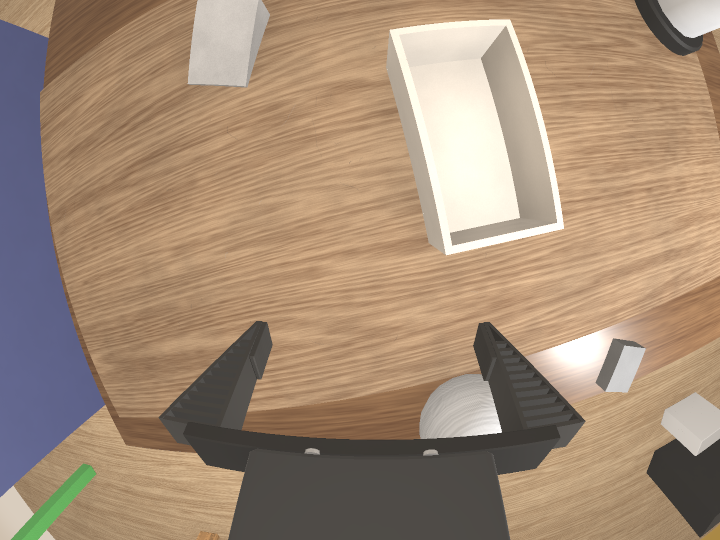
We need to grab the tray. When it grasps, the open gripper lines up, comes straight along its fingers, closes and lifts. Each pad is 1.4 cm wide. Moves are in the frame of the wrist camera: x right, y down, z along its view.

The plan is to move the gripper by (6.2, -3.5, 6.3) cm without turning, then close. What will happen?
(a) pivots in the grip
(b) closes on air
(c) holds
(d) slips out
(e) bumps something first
b

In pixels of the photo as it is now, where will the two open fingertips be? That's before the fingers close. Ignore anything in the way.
(392, 259) and (528, 260)

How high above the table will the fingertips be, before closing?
0.6 cm

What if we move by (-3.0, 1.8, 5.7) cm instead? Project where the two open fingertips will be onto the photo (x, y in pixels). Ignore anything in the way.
(250, 342) and (396, 346)

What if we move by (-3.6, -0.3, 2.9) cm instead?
(223, 315) and (391, 319)

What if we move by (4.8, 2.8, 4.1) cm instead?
(371, 368) and (522, 362)

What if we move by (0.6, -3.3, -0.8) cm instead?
(278, 260) and (496, 261)
